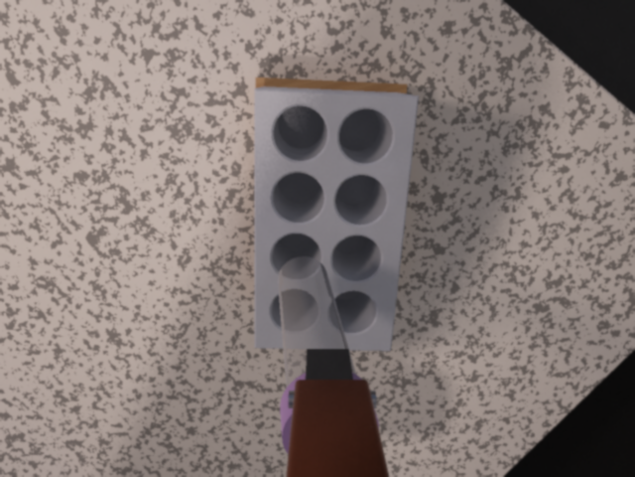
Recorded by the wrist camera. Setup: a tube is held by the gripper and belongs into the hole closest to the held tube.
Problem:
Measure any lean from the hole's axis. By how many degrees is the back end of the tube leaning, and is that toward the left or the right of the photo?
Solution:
5°, toward the right.

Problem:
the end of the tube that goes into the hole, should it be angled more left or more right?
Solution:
right

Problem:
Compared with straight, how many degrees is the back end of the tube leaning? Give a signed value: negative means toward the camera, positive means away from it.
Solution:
+4°

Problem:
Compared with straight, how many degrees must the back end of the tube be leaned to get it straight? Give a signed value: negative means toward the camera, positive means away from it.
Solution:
-4°

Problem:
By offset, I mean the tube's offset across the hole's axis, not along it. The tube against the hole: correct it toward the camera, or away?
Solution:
toward the camera

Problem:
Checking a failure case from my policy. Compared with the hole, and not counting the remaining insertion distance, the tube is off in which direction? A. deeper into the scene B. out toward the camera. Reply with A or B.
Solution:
A

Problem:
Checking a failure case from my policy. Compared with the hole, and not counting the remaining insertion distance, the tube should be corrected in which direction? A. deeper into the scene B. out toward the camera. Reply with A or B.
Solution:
B

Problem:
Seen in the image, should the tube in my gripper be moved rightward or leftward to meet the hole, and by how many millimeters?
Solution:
Leftward, 4.0 mm

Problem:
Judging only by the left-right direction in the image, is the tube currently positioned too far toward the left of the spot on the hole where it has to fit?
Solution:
No

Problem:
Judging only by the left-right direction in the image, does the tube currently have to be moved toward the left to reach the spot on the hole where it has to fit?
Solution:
Yes
